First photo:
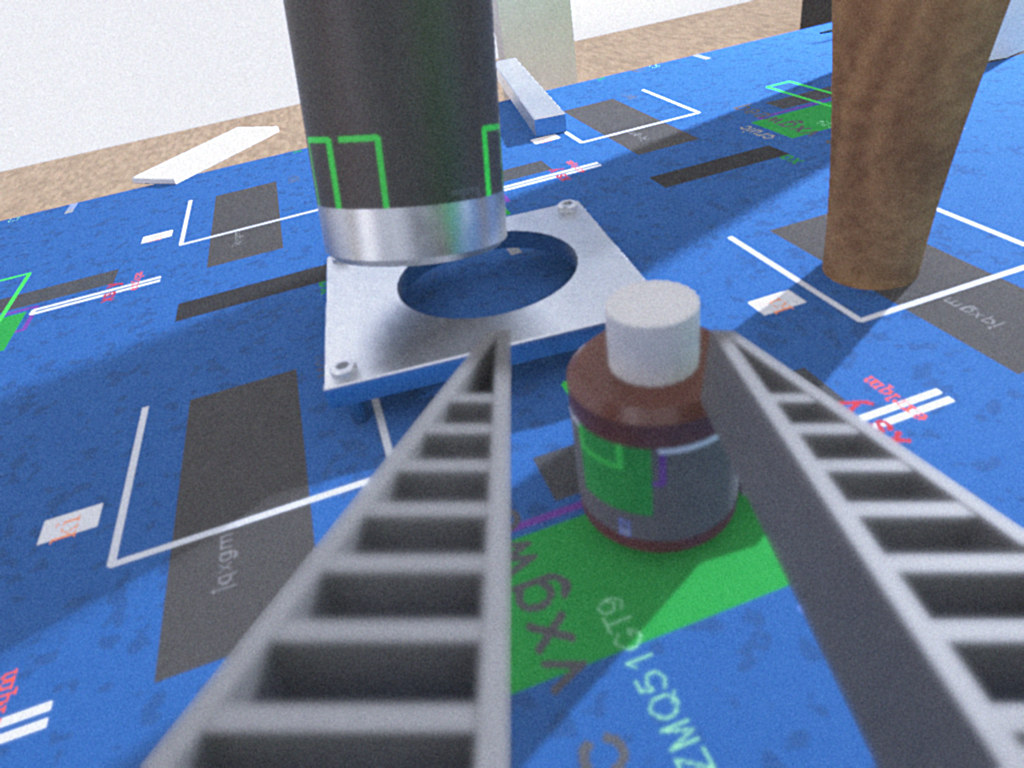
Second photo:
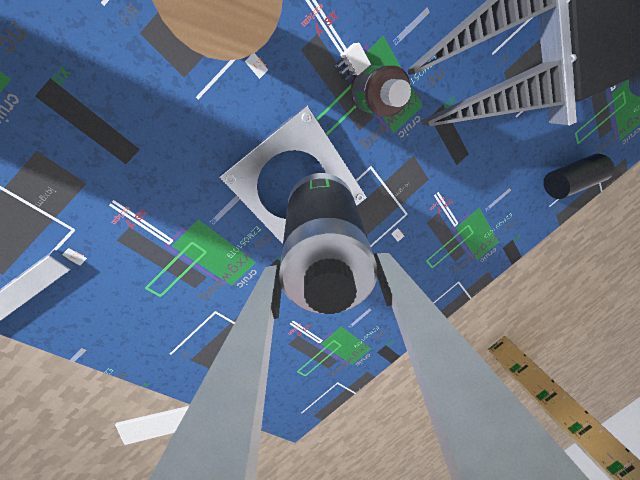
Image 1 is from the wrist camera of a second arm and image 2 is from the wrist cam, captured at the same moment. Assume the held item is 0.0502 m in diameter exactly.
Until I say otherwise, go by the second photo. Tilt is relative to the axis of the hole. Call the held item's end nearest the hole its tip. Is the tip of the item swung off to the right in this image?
Yes.
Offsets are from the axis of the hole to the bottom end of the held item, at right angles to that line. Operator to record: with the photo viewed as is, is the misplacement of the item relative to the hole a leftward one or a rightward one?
Rightward
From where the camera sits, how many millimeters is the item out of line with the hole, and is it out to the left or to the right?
17.8 mm, to the right
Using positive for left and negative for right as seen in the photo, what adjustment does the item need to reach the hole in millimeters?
+17.8 mm
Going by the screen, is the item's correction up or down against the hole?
The correction is up on the screen.
